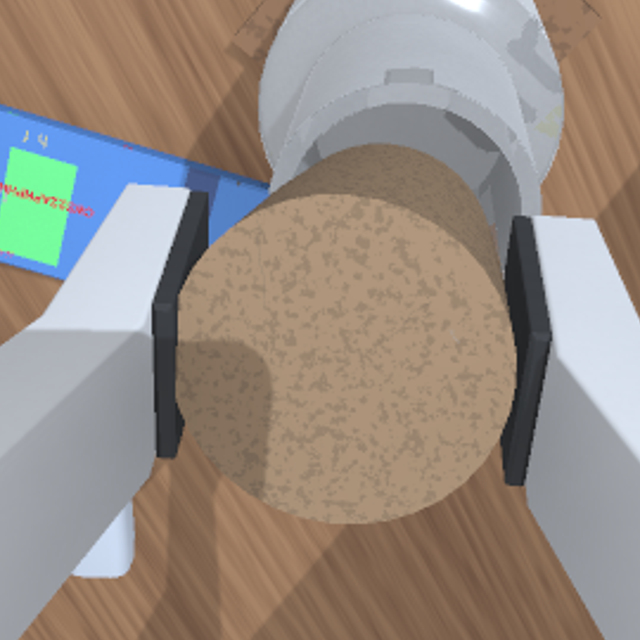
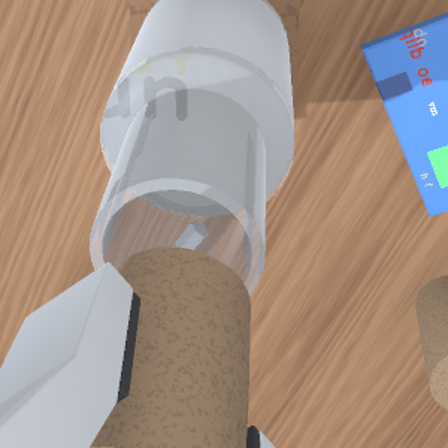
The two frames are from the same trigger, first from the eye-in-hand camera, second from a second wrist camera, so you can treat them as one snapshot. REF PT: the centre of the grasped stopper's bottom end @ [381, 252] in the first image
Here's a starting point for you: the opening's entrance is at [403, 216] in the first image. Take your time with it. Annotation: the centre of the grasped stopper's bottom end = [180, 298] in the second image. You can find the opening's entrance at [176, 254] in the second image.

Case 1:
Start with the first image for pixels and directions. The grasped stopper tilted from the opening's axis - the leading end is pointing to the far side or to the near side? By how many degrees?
far side, 8°
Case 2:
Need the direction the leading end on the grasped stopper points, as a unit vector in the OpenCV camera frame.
[0.12, -0.27, 0.96]
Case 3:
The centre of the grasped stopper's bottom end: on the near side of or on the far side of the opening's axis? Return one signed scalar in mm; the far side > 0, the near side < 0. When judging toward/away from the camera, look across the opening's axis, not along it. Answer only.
0.5
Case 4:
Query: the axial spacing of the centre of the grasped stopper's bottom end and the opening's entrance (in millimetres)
9.7 mm
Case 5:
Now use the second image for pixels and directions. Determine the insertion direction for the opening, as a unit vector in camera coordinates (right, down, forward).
[0.08, -0.37, 0.92]
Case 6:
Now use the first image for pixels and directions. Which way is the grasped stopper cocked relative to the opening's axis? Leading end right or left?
right
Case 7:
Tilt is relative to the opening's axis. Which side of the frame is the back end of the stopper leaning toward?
Left
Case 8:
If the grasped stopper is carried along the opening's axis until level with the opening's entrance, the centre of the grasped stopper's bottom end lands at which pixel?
[384, 218]
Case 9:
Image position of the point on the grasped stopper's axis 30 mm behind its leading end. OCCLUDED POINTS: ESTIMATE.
[346, 346]
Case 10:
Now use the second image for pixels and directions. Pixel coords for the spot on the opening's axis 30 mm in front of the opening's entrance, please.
[152, 389]
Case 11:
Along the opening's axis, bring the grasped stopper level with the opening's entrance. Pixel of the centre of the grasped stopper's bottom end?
[186, 261]
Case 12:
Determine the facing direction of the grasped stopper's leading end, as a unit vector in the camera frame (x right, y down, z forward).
[0.15, -0.50, 0.86]
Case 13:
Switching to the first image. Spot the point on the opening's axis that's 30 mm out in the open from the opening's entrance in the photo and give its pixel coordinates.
[397, 337]
